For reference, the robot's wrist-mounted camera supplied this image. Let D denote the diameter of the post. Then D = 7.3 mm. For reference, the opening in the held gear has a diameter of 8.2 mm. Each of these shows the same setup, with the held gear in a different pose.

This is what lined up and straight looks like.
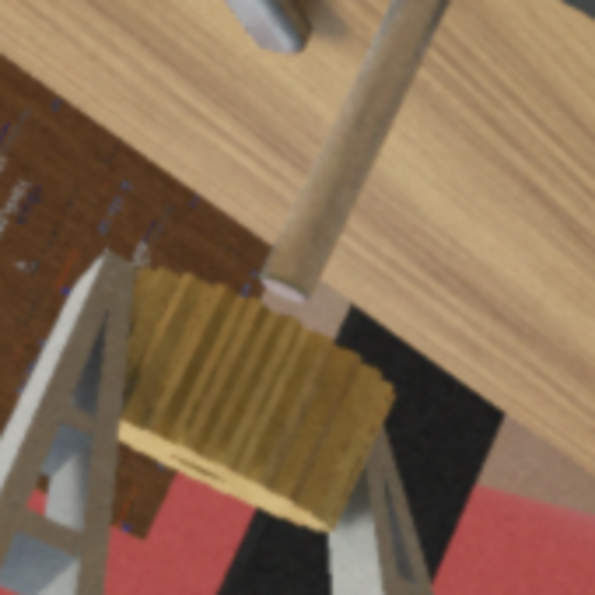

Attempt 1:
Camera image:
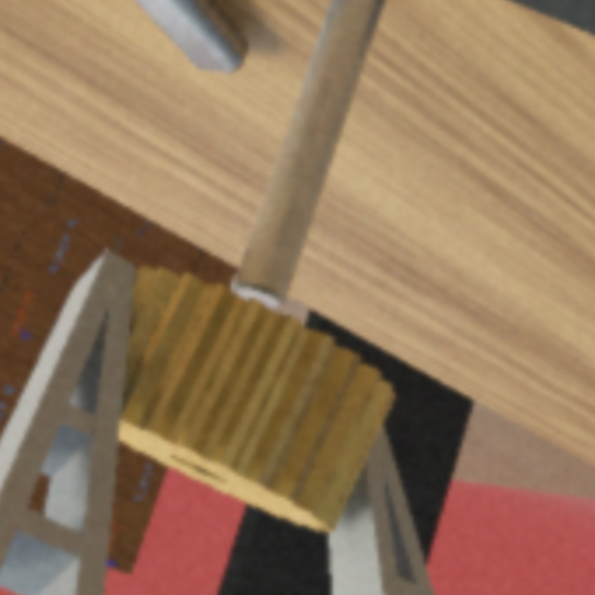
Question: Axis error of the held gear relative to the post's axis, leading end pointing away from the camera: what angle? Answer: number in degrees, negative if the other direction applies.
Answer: -2
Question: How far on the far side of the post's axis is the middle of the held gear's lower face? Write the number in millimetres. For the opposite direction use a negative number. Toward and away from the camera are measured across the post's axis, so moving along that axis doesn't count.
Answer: -4.0
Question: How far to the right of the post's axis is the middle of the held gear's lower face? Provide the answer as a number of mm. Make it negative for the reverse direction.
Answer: +2.0
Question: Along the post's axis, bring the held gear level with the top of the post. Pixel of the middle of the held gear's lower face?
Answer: x=275, y=294

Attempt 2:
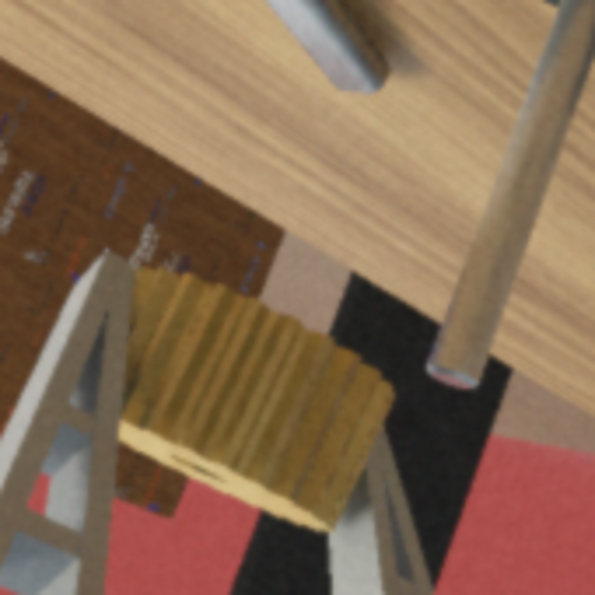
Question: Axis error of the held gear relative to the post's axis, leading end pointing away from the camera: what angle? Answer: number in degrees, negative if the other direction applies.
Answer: +2
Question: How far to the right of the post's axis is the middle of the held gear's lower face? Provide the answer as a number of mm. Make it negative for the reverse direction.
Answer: -25.0
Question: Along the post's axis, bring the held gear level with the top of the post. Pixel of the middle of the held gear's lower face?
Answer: x=276, y=297

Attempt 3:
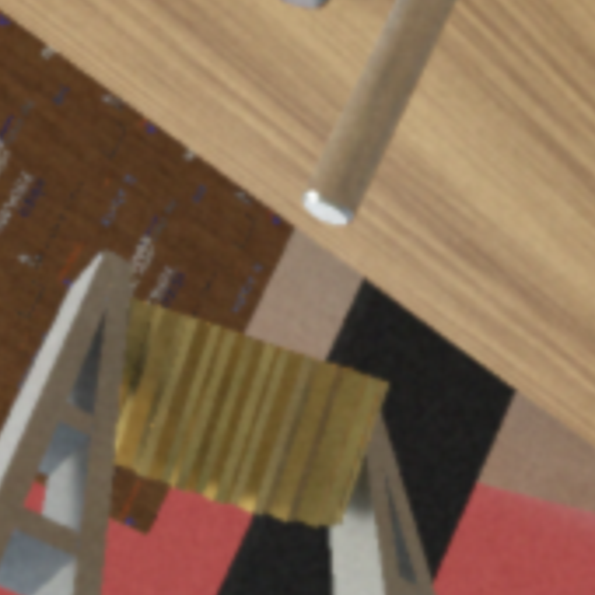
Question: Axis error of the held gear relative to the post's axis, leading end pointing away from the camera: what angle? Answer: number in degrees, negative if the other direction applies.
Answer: -12
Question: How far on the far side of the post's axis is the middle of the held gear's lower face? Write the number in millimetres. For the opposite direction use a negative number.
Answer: +3.5
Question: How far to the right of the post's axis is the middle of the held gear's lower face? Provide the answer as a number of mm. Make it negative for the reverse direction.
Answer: -1.9
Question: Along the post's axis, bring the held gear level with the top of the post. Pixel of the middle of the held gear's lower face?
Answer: x=308, y=214

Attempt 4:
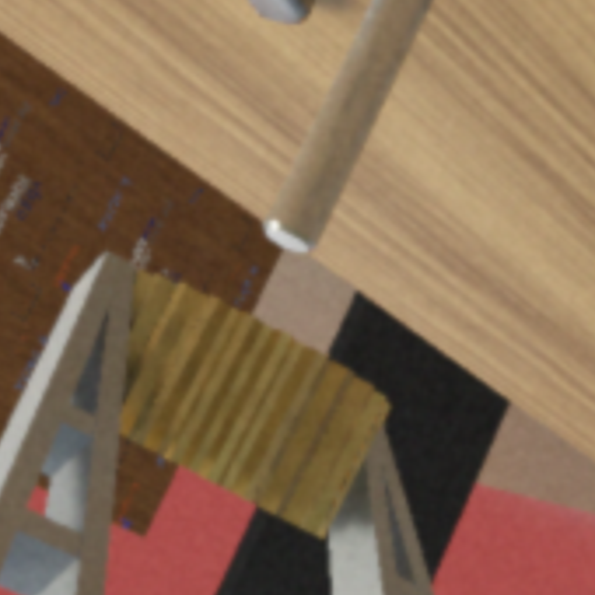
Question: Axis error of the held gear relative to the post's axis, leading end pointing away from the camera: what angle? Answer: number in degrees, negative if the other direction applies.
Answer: -5
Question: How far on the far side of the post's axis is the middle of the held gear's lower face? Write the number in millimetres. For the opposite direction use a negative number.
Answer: +3.5
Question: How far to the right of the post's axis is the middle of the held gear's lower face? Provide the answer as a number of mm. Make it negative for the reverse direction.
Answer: +2.3
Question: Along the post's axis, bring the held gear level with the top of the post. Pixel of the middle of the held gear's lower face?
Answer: x=300, y=255

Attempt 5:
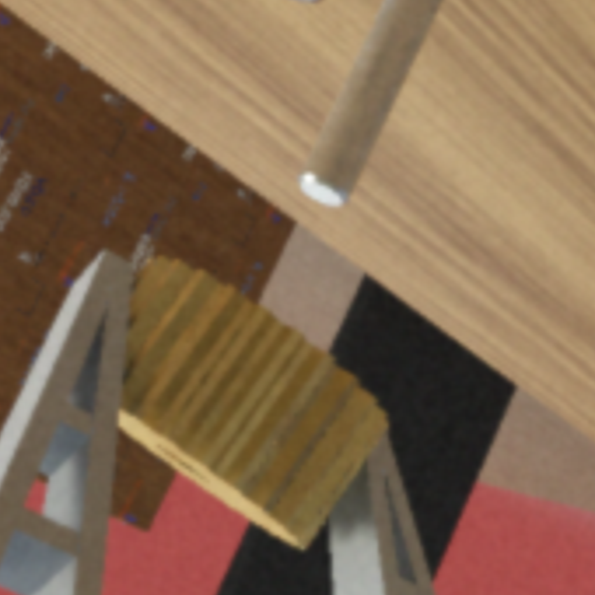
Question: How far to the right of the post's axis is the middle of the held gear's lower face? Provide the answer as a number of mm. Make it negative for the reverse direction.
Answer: +2.1
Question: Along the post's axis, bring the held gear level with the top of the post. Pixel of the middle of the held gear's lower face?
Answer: x=335, y=200
